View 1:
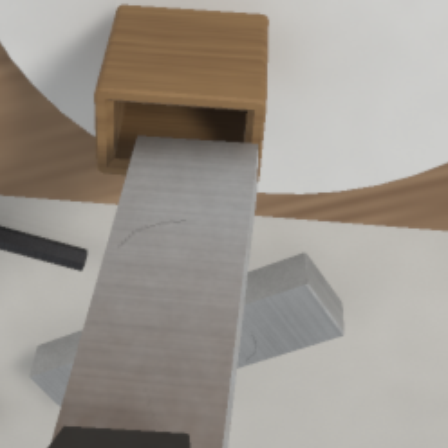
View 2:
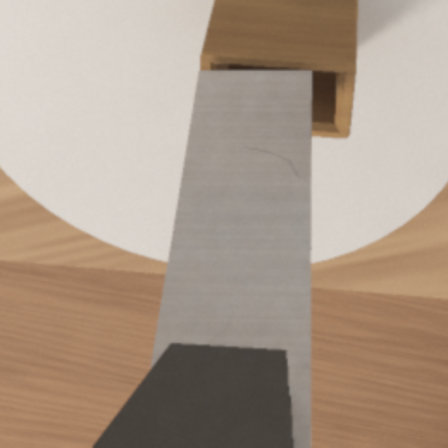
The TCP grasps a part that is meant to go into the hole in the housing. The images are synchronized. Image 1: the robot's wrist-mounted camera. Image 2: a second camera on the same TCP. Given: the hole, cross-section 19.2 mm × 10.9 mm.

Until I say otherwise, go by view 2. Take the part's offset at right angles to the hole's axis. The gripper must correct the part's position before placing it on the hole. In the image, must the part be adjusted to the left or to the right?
To the right
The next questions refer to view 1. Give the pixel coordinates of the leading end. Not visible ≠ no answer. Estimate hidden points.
(198, 162)
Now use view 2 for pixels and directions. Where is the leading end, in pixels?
(256, 91)
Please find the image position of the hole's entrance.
(276, 98)
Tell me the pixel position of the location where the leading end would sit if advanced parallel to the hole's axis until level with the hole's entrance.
(257, 84)
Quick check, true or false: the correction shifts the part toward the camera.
False
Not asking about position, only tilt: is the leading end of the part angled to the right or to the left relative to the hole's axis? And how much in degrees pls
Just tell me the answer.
3 deg left
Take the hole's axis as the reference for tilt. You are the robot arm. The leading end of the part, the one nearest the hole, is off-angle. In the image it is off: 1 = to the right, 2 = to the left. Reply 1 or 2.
2
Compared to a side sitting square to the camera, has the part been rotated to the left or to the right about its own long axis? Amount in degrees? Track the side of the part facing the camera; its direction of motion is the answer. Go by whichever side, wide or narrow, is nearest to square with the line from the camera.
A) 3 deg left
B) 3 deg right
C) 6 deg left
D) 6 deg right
C
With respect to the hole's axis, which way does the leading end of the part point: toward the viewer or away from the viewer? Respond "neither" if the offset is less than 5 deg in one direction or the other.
neither
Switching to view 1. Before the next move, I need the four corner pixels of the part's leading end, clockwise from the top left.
(141, 136), (255, 144), (254, 187), (143, 178)
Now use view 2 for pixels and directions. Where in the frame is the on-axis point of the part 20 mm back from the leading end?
(248, 184)
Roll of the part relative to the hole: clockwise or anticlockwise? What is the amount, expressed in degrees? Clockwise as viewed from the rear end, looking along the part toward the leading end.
3 deg anticlockwise
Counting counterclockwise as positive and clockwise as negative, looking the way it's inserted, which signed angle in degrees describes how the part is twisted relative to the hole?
3°
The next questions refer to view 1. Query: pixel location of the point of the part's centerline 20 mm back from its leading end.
(179, 260)
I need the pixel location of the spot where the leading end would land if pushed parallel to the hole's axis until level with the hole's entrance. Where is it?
(199, 154)
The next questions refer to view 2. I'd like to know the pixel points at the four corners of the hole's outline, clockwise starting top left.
(216, 67), (339, 76), (334, 128), (217, 119)
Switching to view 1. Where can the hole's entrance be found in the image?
(178, 139)
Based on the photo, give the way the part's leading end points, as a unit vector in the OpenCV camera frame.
[0.14, -0.58, 0.80]
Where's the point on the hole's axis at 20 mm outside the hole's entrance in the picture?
(164, 236)
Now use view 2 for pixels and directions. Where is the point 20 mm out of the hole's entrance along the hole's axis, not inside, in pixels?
(264, 189)
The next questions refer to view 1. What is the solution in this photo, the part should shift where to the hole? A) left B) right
A
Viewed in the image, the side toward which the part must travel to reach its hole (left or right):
Left
